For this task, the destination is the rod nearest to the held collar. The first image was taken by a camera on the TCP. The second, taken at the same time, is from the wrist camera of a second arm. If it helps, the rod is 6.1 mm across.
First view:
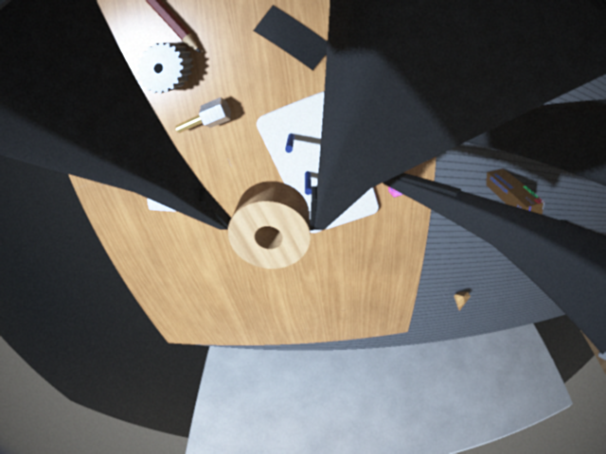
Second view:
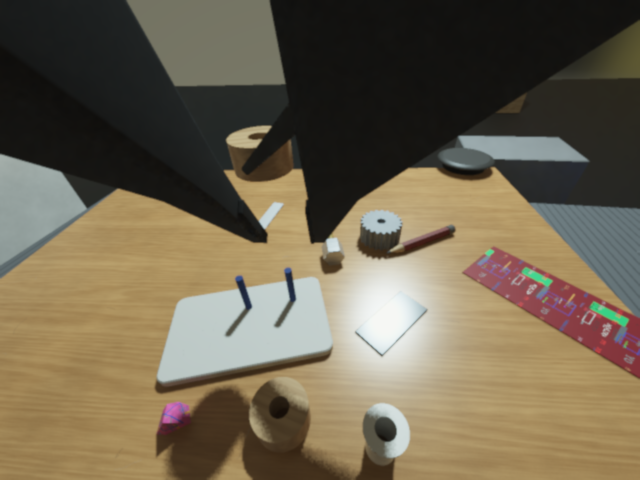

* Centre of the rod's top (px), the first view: (288, 149)
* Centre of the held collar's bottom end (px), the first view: (273, 213)
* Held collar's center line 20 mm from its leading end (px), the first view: (268, 237)
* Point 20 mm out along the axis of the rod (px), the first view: (287, 158)
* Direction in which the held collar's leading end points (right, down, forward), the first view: [0.01, -0.56, 0.83]
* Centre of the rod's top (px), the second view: (287, 270)
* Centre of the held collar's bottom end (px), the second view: (264, 168)
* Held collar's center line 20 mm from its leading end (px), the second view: (258, 136)
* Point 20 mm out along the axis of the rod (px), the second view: (284, 251)
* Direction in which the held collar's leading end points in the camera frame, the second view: [0.05, 0.77, 0.64]
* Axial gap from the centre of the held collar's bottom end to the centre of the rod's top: 86.2 mm
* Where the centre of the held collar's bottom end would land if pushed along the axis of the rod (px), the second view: (283, 266)
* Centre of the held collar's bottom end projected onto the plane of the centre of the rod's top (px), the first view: (284, 155)
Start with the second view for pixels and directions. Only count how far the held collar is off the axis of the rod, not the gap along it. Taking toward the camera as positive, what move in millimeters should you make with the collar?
5.0 mm
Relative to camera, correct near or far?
Near
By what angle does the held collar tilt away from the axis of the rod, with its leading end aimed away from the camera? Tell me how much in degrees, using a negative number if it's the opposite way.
0
